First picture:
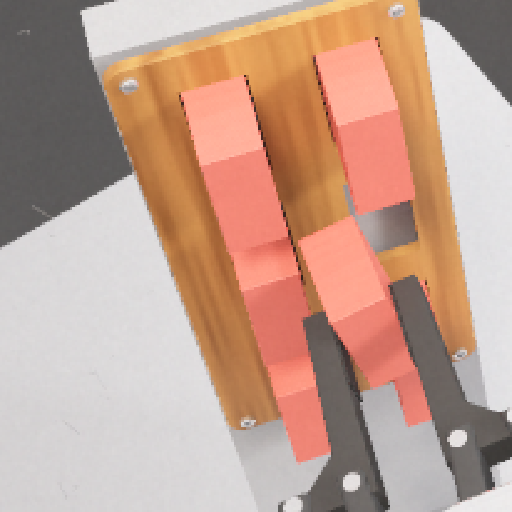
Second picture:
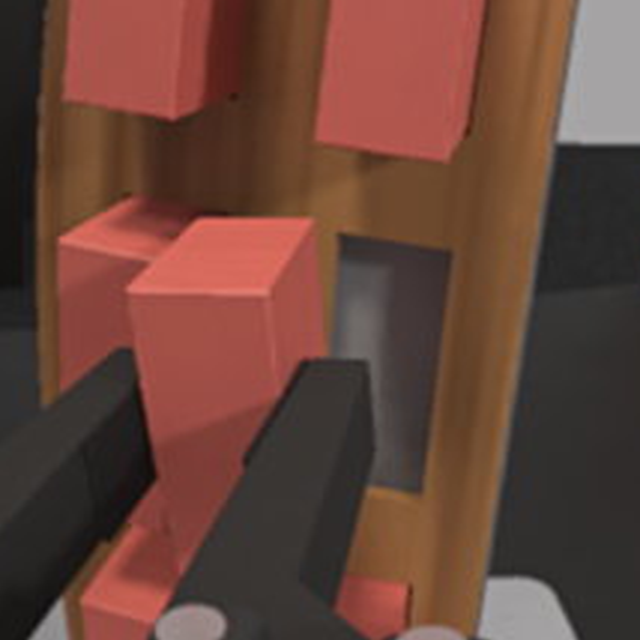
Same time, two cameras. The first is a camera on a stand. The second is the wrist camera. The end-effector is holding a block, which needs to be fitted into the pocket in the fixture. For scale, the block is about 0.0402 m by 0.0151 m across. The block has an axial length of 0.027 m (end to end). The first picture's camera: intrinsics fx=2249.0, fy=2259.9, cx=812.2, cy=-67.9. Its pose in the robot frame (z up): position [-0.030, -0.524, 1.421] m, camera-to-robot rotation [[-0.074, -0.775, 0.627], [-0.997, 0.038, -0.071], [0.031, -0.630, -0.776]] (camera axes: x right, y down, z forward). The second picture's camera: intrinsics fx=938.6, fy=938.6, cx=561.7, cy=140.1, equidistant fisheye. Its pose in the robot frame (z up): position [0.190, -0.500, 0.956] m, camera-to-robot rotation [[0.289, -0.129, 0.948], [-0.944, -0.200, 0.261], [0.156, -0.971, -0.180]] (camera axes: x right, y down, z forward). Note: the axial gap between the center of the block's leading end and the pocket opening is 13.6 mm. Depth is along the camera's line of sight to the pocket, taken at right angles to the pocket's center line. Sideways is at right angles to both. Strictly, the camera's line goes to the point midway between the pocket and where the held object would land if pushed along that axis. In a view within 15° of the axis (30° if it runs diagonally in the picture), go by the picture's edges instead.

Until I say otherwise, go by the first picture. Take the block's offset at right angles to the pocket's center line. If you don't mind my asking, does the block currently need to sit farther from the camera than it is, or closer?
farther
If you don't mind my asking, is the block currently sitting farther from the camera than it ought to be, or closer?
closer
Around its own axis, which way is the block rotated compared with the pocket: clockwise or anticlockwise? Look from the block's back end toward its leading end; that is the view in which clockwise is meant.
anticlockwise
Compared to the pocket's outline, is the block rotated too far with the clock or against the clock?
against
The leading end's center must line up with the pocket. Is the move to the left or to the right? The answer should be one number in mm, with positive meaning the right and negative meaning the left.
12.5
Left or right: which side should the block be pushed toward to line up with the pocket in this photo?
right
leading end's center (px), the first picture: (346,263)
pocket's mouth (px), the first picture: (382,218)
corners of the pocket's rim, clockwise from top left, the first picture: (342,185), (404,167), (420,249), (362,267)
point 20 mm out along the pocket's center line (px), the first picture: (401,278)
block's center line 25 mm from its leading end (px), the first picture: (377,339)
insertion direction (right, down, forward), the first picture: [-0.36, -0.73, 0.58]
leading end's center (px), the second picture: (271,365)
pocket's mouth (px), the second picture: (379,376)
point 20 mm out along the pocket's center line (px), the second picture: (351,442)
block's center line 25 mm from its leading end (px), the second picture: (223,461)
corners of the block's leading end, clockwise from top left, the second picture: (199,217), (315,217), (341,496), (236,493)
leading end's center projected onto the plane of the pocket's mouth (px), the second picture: (298,327)
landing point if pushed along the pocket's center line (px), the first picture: (334,221)
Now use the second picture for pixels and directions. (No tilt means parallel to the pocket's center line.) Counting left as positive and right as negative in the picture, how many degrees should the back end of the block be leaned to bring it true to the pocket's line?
4°
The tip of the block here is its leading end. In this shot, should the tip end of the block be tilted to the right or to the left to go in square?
It should be tilted to the right.
